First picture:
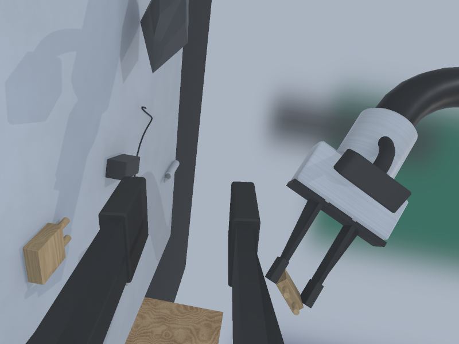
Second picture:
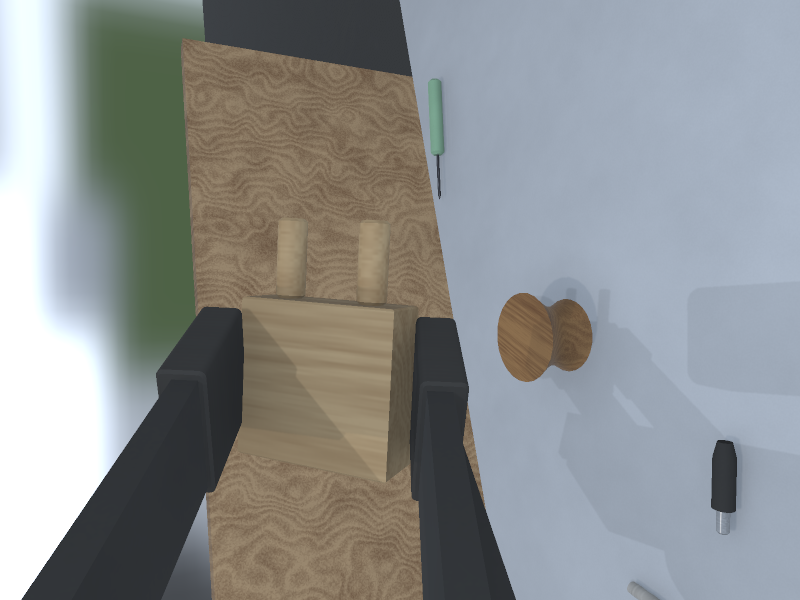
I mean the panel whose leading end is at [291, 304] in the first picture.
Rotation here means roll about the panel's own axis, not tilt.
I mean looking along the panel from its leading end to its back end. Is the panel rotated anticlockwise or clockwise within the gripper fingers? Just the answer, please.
Clockwise
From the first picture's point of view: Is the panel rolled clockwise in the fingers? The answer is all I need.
Yes
